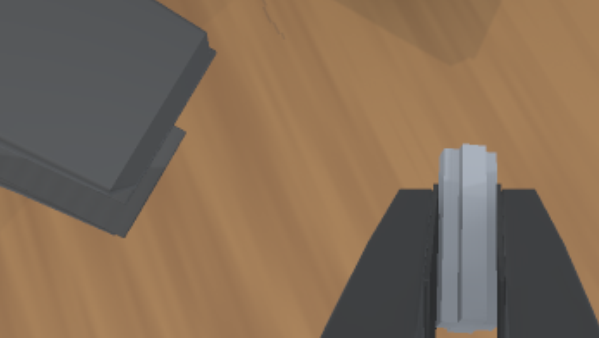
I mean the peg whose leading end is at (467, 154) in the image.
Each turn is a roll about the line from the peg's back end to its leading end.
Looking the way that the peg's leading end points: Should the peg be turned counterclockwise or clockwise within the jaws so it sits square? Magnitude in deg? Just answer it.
counterclockwise, 15 degrees
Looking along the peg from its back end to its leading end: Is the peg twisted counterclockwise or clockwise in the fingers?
clockwise
